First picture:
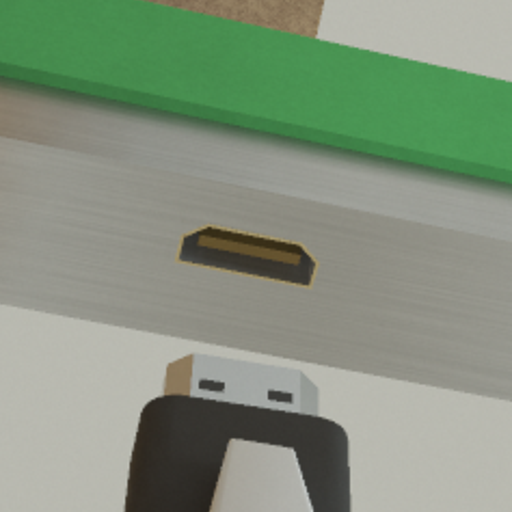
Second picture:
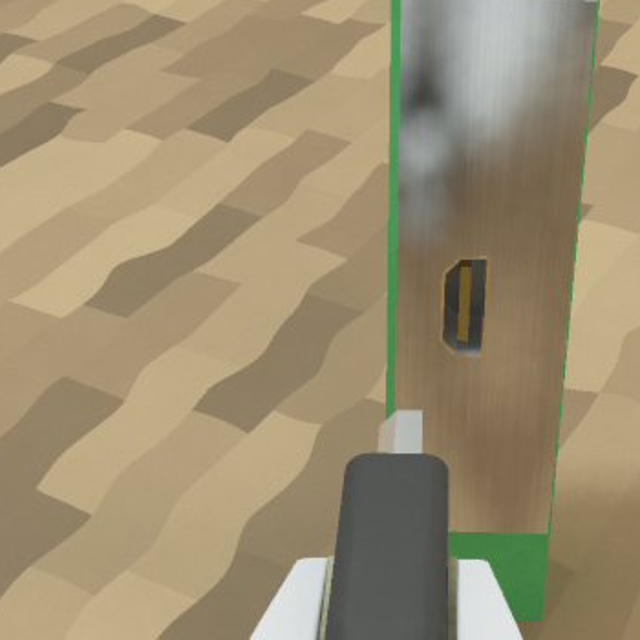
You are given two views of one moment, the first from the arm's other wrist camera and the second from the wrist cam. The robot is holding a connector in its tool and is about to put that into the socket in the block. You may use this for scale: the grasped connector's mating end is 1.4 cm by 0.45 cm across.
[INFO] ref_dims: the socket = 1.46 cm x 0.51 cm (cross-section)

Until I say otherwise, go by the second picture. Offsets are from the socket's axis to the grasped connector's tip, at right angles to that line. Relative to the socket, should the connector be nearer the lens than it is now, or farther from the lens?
Nearer
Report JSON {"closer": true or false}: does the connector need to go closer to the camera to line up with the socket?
{"closer": true}
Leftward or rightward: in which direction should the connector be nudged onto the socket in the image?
Rightward
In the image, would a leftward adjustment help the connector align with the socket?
No
